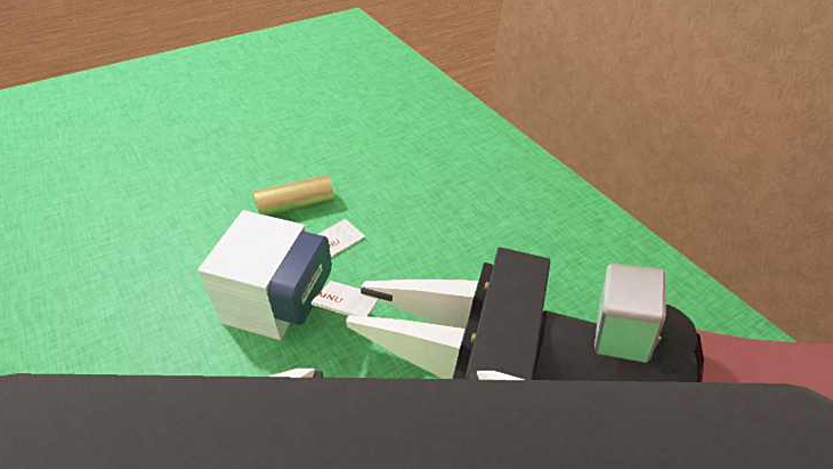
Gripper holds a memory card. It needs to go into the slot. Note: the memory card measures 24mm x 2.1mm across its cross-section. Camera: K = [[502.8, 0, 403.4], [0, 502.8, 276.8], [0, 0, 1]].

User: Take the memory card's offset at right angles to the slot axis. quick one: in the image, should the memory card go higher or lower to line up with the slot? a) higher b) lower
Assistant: a
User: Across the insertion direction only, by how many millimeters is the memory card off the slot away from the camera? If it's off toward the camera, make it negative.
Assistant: -6 mm
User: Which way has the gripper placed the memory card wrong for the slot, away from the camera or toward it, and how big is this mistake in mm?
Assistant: Toward the camera, 6 mm.
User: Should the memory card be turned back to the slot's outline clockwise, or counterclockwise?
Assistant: counterclockwise
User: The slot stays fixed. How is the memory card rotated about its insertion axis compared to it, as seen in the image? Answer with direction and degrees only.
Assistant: clockwise 19 degrees
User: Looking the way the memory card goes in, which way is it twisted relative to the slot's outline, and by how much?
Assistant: Clockwise, 19°
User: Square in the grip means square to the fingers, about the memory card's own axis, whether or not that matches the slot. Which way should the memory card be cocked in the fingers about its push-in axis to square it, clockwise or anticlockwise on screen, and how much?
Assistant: anticlockwise, 19°
